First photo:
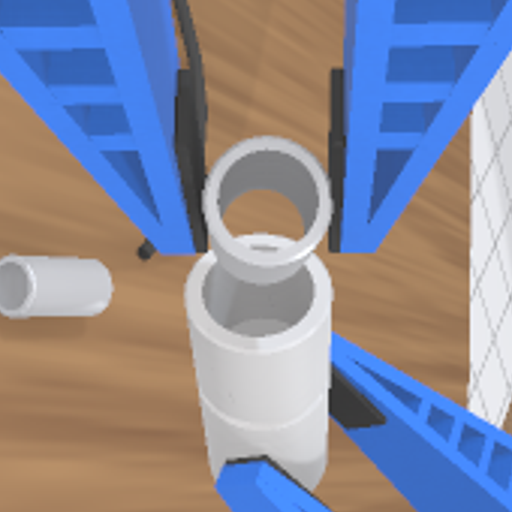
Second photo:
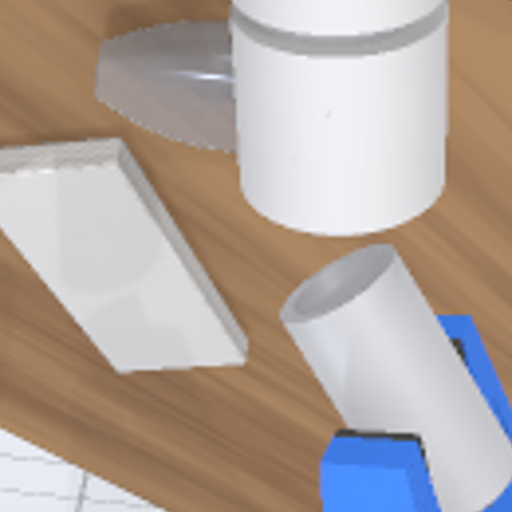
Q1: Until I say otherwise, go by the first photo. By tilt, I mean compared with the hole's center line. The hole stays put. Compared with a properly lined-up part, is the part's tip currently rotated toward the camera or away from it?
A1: The tip is rotated 32° away from the camera.
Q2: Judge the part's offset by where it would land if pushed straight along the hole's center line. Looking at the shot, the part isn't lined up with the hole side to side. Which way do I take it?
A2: Left
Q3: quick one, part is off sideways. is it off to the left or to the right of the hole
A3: to the right
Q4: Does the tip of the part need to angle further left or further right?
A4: Further right
